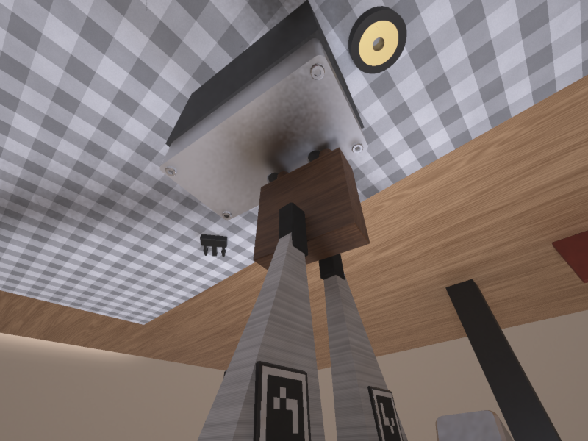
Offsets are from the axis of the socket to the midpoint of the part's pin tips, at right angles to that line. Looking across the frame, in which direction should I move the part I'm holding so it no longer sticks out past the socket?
To the left.
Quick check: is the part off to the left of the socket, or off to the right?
It's off to the right.
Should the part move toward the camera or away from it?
away
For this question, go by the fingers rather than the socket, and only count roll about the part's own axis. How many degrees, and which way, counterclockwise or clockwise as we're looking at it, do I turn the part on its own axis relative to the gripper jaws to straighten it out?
8 degrees counterclockwise
